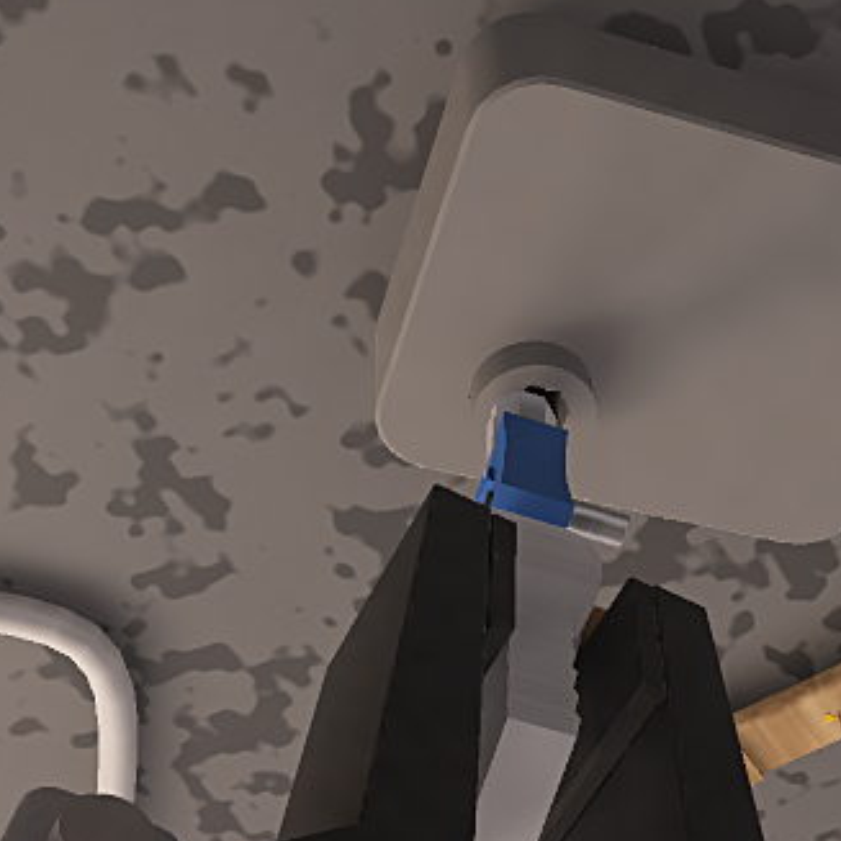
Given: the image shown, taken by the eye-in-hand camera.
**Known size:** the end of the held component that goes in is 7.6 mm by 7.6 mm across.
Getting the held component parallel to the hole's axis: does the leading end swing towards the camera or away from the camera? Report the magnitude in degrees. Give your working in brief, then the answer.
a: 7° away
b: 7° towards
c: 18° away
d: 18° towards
If it were straight, the held component would be seen about 36° from end-on
It's seen about 18° from end-on
Its rear end leans 36 - 18 = 18° towards the camera, so its leading end points away from the camera
Answer: d
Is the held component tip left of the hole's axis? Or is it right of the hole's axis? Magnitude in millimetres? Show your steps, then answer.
Leading end at (522, 421), hole at (534, 417)
Gap along the axis ≈ 1.3 mm
Pushed straight in, it lands at (521, 414)
Its miss has a component of 12.8 px left
Scale that way ≈ 8.39 px/mm
Offset = 12.8 / 8.39 = 1.5 mm
Answer: 1.5 mm left
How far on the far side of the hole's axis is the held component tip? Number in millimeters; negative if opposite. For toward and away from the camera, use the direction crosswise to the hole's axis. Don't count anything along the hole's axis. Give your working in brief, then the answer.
Leading end at (522, 421), hole at (534, 417)
Gap along the axis ≈ 1.3 mm
Pushed straight in, it lands at (521, 414)
Its miss has a component of 4.1 px towards the camera
Scale that way ≈ 6.77 px/mm
Offset = 4.1 / 6.77 = 0.6 mm
Answer: -0.6
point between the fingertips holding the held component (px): (514, 640)
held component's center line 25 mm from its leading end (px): (521, 497)
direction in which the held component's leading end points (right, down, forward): [-0.01, -0.30, 0.95]
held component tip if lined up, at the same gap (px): (535, 423)
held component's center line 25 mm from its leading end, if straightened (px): (540, 561)
